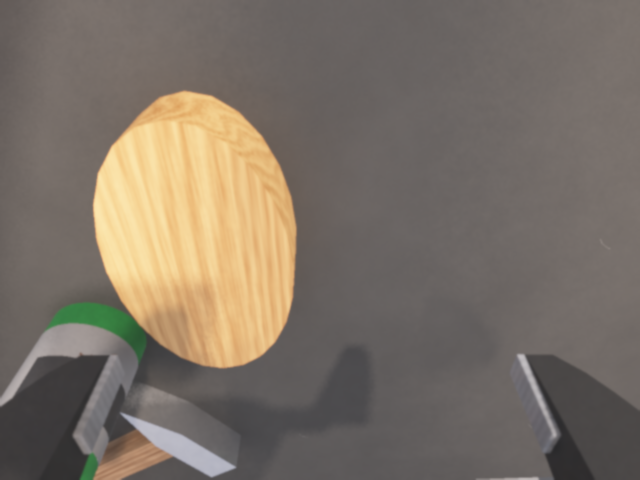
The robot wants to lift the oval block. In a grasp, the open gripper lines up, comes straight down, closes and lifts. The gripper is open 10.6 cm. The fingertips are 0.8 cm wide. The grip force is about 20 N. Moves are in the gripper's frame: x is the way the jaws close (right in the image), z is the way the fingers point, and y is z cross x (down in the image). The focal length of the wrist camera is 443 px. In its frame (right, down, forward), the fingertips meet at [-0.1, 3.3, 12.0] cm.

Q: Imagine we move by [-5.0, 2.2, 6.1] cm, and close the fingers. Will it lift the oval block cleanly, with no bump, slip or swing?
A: No

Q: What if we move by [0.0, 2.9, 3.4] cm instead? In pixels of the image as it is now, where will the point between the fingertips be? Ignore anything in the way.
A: [317, 338]

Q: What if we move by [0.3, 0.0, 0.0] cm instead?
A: [329, 362]

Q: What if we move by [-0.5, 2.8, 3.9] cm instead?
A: [304, 326]

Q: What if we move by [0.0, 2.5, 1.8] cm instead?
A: [317, 366]
